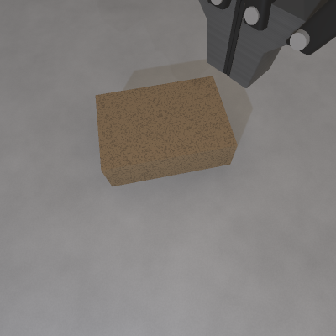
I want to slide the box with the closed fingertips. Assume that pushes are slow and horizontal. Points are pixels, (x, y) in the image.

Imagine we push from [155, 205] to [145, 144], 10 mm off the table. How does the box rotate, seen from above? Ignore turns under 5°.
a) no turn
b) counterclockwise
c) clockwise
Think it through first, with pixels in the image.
In the image, it goes mostly up.
The center of mass is at [163, 130].
The push's line passes left of the center of mass.
Pushing up, left of the center of mass, turns it clockwise.
Answer: c
